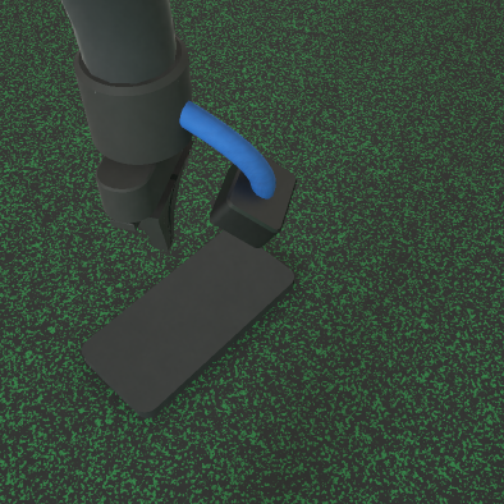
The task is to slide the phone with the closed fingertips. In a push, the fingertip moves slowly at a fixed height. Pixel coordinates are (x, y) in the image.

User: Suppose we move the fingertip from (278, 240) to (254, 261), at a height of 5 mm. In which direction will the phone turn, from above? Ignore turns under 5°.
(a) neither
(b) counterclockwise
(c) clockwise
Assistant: a
